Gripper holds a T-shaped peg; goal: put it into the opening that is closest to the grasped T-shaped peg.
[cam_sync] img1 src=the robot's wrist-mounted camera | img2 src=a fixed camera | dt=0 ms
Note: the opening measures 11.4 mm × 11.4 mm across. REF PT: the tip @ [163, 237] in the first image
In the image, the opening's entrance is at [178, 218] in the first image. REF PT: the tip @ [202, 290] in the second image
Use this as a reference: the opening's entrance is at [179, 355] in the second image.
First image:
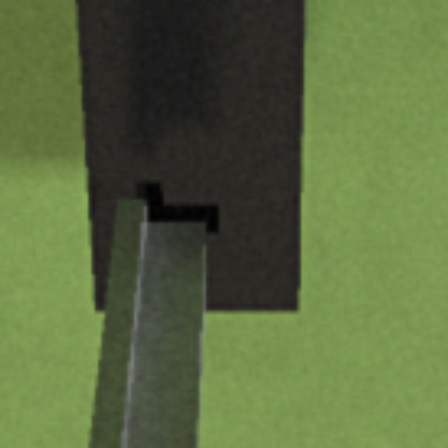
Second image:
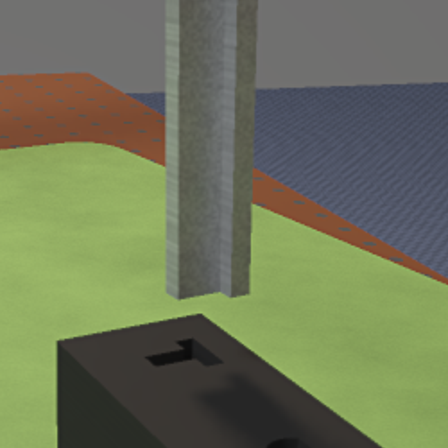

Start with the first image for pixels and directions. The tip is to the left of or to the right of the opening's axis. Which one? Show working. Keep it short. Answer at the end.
Tip at [163, 237], opening at [178, 218]
Gap along the axis ≈ 13.7 mm
Pushed straight in, it lands at [167, 190]
Its miss has a component of 12.9 px left
Scale that way ≈ 7.28 px/mm
Offset = 12.9 / 7.28 = 1.8 mm
Answer: Left

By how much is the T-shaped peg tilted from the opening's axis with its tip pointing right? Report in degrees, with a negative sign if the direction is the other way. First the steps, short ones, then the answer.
Tip at [163, 237]
30 mm back along its center line: [152, 374]
If it were straight, that would be at [151, 359]
The difference has a component of 2.5 px right
At about 8.67 px/mm, that's 2.5 / 8.67 = 0.3 mm
Its back end leans asin(0.3 / 30) = 1° that way, so its tip points left
Answer: -1

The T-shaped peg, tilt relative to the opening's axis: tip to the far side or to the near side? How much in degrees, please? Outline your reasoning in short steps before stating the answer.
Tip at [163, 237]
30 mm back along its center line: [152, 374]
If it were straight, that would be at [151, 359]
The difference has a component of 16.0 px to the far side
At about 7.31 px/mm, that's 16.0 / 7.31 = 2.2 mm
Its back end leans asin(2.2 / 30) = 4° that way, so its tip points to the near side
Answer: Near side, 4°

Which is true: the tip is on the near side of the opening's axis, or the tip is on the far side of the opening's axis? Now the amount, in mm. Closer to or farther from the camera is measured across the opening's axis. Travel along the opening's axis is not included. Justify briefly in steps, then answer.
The first image: tip at [163, 237], opening at [178, 218]
The second image: tip at [202, 290], opening at [179, 355]
Let g be the gap along the axis, d the offset away from the first image's camera, and s the offset to the right in the first image
s ≈ -1.8 mm
In the first image it looks 2.5 mm out along the axis: 0.46 g + 0.89 d + 0.01 s = 2.5
In the second image it looks 11.0 mm out along the axis: 0.9 g + 0.4 d - 0.17 s = 11.0
Solving: g = 13.8 mm, d = -4.3 mm
Answer: Near side, 4.3 mm

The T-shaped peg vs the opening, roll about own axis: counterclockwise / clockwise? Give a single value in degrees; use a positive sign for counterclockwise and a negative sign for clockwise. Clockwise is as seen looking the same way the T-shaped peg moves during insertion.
0
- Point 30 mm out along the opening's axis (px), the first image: [169, 330]
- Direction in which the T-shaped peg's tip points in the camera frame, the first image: [0.00, -0.61, 0.79]
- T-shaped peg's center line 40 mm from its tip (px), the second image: [205, 45]
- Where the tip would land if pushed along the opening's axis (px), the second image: [198, 364]

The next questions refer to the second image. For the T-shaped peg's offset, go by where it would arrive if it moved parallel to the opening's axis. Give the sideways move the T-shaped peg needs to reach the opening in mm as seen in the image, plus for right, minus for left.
-3.3 mm

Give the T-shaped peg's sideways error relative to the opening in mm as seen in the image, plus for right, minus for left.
+3.3 mm

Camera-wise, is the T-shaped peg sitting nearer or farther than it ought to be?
nearer

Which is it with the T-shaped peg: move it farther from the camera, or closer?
Move it farther from the camera, 3.2 mm.
